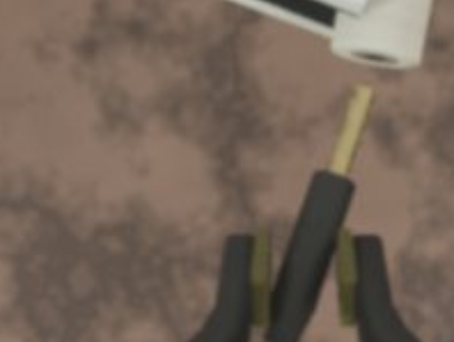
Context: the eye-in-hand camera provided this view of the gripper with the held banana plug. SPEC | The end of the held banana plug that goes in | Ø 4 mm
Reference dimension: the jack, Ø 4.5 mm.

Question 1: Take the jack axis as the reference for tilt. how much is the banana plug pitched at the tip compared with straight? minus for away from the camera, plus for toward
-21°
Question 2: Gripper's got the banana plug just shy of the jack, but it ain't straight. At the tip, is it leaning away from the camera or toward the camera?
Away
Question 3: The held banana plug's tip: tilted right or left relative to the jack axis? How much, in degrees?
right, 7 degrees
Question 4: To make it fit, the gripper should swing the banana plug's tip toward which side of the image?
Left
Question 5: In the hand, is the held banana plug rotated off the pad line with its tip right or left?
right
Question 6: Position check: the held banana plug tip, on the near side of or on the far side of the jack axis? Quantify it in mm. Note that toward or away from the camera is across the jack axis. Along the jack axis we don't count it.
Can't tell exactly from this view: probably between 11 mm to the near side and 1 mm to the near side. I'd look again from closer, or from another side.
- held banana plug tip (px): (365, 88)
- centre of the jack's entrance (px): (374, 57)
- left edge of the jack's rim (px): (362, 55)
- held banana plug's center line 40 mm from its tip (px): (291, 306)
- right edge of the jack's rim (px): (387, 59)
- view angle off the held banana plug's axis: 62 degrees
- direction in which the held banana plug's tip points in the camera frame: [0.32, -0.88, 0.34]
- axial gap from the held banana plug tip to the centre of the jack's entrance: 6 mm
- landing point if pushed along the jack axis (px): (372, 54)
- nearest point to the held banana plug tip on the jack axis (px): (368, 91)
